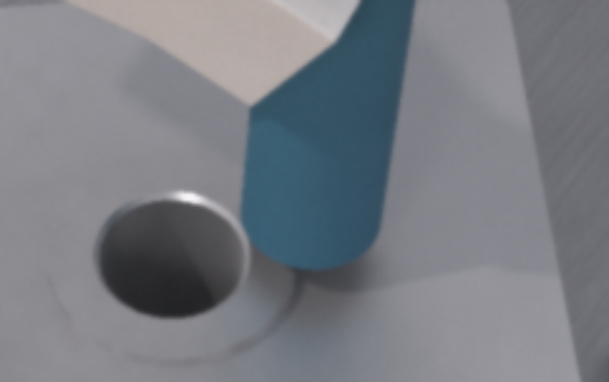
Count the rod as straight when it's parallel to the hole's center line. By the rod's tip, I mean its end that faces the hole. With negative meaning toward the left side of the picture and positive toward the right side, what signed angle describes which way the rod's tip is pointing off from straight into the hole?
-2°

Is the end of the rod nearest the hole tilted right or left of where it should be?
left

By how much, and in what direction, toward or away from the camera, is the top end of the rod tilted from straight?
4° away from the camera

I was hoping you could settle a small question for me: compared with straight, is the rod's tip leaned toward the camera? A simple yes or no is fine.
Yes

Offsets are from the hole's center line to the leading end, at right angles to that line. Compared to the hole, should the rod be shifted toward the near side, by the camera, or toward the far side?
Toward the near side, 5 mm.

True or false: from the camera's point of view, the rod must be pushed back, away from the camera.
False

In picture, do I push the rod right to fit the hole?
No

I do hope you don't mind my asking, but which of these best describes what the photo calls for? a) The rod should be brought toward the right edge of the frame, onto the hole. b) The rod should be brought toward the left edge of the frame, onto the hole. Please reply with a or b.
b
